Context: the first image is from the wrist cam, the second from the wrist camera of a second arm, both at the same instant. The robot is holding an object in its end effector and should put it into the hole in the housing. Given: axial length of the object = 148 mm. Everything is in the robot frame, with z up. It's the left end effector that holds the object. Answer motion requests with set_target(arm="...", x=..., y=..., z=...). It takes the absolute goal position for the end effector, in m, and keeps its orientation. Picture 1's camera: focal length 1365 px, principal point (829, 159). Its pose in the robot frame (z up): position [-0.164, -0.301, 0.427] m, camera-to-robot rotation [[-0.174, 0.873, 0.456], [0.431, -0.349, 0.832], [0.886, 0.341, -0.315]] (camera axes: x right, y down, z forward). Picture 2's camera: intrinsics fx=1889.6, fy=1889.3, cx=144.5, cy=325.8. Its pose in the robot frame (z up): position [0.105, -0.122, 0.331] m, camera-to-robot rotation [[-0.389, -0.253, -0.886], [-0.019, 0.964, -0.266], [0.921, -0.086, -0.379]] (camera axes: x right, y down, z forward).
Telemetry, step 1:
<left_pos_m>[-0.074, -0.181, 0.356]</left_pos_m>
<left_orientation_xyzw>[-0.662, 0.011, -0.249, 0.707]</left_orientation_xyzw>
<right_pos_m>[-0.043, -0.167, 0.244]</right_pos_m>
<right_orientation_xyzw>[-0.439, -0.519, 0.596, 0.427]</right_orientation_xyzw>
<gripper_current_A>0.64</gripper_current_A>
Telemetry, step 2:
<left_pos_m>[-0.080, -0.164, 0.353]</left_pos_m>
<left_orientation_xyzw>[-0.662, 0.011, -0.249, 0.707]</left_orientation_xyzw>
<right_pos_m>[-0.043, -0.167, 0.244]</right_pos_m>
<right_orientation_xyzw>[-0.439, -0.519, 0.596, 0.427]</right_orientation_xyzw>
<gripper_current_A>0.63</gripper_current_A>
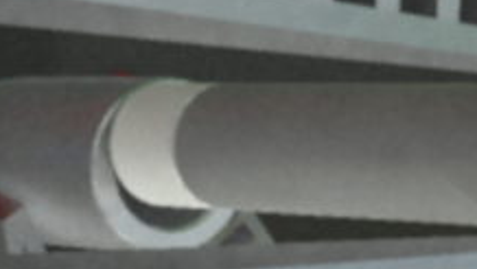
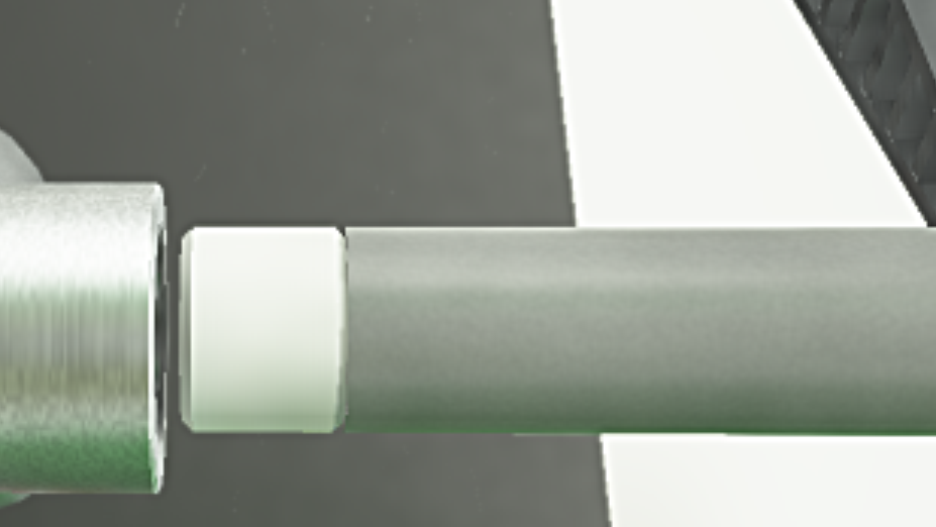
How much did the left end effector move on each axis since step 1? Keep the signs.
[-0.006, 0.017, -0.003]

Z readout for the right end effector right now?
0.244 m

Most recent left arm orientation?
[-0.662, 0.011, -0.249, 0.707]
